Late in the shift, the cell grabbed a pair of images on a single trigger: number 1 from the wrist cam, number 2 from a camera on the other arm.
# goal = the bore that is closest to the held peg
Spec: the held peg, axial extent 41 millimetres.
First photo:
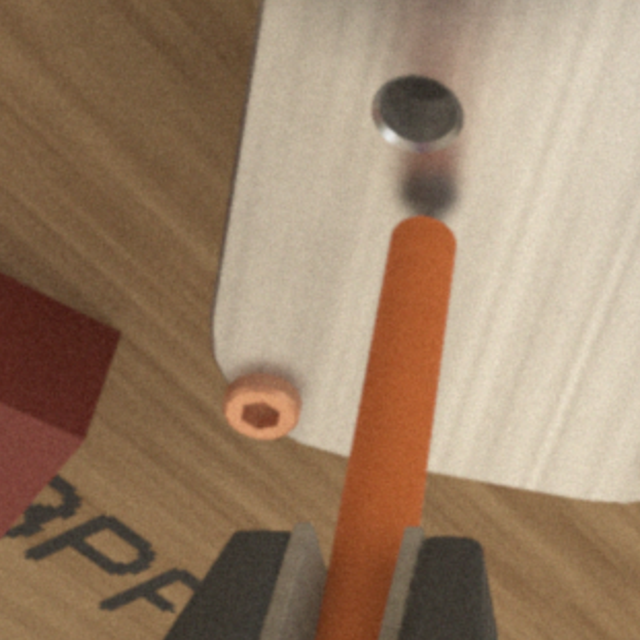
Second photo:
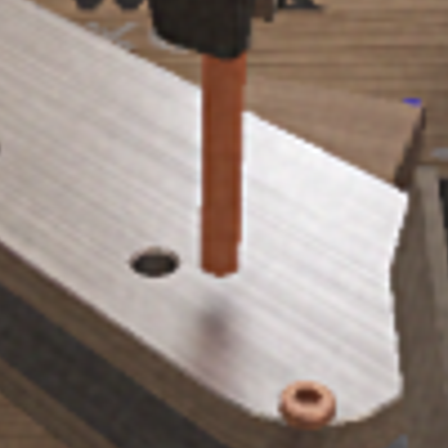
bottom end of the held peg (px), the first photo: [423, 242]
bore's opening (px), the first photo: [417, 114]
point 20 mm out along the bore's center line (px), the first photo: [393, 281]
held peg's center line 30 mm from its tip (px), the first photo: [377, 531]
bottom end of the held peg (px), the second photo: [219, 264]
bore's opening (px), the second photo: [154, 262]
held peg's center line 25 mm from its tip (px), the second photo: [223, 92]
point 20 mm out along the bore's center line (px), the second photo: [155, 128]
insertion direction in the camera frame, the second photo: [-0.01, 0.90, 0.44]
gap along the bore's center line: 3.2 mm
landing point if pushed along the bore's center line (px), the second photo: [219, 285]
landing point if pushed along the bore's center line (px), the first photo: [426, 218]
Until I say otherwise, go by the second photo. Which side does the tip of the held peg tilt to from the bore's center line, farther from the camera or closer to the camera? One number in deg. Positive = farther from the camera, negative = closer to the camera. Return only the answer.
+1
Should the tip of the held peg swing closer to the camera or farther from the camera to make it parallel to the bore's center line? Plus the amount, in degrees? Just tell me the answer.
closer, 1°
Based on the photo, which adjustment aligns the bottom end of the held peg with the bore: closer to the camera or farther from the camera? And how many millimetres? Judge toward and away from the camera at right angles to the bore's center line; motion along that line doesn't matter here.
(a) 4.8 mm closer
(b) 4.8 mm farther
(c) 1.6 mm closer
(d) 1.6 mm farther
b
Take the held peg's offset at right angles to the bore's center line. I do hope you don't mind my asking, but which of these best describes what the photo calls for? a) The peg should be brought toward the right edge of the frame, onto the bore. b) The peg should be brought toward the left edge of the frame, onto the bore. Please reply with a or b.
b
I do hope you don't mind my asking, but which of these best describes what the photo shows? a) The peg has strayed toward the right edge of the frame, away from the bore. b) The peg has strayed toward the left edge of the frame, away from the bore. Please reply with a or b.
a
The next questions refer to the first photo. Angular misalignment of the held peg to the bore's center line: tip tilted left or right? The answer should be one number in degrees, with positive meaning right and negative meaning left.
+1
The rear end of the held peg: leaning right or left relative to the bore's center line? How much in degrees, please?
left, 1°
